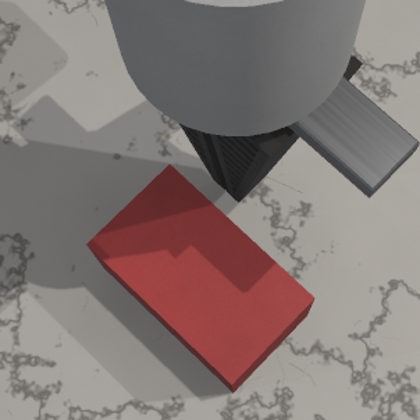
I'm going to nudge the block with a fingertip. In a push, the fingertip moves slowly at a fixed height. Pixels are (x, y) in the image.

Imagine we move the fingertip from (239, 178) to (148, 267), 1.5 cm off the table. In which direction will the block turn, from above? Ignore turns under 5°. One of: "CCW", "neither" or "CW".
CCW
